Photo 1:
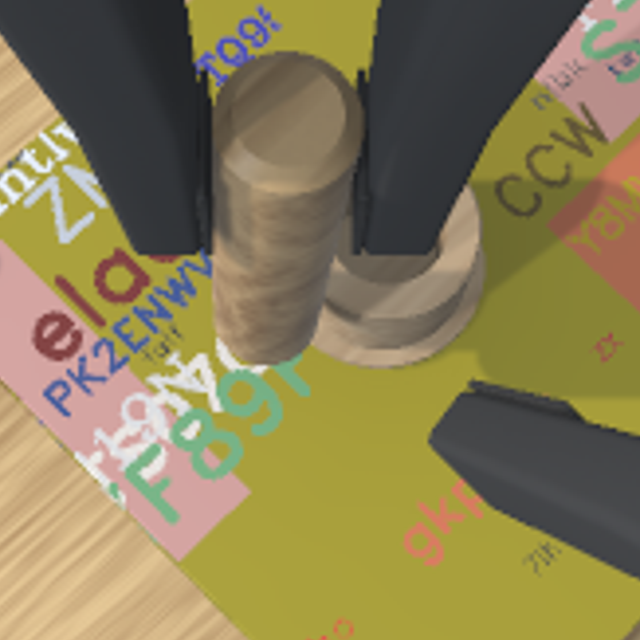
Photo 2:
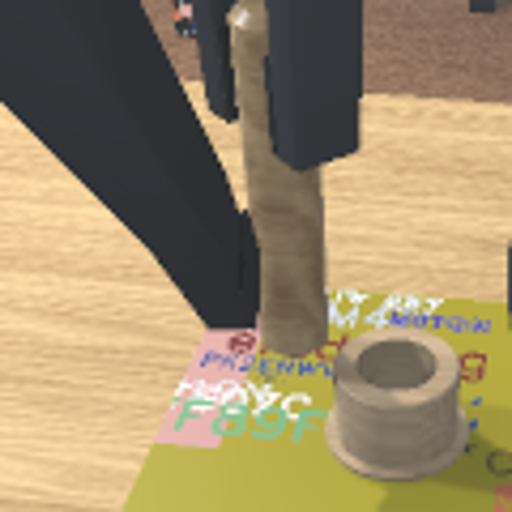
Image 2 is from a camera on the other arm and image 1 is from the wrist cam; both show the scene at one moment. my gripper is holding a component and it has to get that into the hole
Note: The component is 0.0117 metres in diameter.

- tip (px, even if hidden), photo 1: (265, 317)
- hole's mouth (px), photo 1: (387, 226)
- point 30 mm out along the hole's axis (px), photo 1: (406, 124)
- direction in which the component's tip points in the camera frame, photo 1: [-0.04, 0.25, 0.97]
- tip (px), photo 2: (295, 341)
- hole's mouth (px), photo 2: (396, 364)
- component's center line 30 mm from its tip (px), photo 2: (284, 192)
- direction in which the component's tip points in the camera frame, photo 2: [0.00, 0.74, 0.67]
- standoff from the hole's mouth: 1.8 mm
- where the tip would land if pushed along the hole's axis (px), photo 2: (296, 349)
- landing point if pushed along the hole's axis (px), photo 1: (265, 322)

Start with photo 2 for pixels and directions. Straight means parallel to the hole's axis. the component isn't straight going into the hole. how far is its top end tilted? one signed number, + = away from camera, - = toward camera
-2°

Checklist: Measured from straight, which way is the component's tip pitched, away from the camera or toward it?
The tip is pitched 2° away from the camera.

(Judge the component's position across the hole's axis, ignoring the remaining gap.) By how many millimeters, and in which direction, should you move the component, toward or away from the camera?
5.2 mm toward the camera

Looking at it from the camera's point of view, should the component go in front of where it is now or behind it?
front

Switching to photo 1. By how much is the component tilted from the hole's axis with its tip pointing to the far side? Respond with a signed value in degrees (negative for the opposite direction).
1

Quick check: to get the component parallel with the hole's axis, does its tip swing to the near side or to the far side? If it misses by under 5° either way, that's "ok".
ok
